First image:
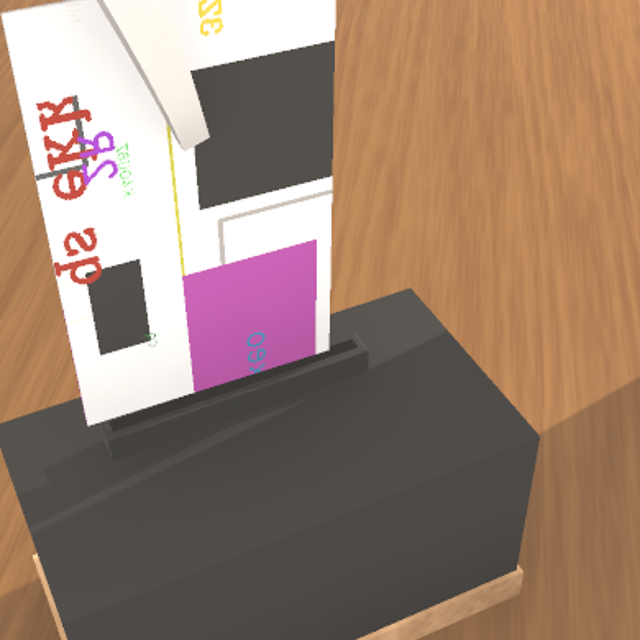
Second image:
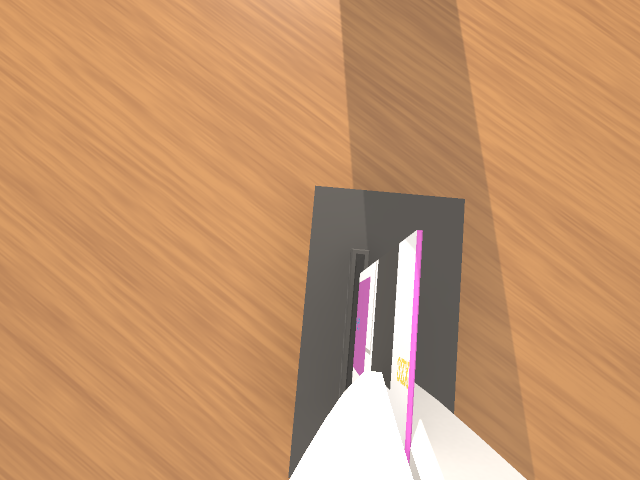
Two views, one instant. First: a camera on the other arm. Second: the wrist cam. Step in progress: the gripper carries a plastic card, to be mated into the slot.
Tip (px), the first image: (212, 386)
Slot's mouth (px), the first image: (237, 383)
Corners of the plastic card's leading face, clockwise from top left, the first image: (93, 421), (321, 350), (323, 352), (94, 424)
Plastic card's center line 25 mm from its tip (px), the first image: (204, 292)
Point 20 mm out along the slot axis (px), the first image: (229, 311)
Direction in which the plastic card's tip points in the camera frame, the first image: [0.00, 0.72, 0.69]
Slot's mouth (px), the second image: (354, 335)
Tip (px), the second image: (355, 354)
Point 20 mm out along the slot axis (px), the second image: (359, 341)
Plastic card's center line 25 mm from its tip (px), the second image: (363, 362)
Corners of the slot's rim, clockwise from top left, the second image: (356, 253), (365, 254), (352, 421), (342, 420)
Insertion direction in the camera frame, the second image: [0.00, 0.12, 0.99]
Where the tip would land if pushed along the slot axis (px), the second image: (354, 353)
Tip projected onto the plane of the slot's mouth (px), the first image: (213, 393)
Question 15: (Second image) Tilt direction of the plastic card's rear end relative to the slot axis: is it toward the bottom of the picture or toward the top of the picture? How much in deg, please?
2 deg up
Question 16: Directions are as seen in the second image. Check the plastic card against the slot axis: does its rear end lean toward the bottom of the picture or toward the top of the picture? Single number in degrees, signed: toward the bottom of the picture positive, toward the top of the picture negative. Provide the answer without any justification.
-2
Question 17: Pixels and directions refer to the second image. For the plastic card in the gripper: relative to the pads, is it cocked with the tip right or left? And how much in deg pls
1 deg left
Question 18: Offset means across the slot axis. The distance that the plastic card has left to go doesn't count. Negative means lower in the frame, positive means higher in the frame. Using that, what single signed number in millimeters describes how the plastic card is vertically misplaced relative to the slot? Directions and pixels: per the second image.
-5.8 mm
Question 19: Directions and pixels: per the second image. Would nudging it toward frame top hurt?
No
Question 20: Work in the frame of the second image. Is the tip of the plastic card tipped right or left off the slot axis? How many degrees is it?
1 deg left
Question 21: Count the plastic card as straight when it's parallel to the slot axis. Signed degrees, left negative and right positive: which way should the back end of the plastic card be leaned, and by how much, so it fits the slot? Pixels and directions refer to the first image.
-2°
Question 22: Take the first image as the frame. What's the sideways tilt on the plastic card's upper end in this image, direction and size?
Right, 2°
